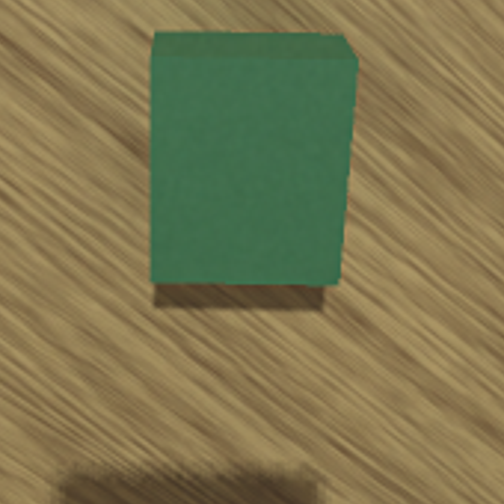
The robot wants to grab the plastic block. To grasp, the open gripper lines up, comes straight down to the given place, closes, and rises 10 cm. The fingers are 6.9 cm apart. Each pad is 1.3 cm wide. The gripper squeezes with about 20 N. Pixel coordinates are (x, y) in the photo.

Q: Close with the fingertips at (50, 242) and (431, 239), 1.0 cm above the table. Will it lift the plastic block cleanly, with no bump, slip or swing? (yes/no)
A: yes
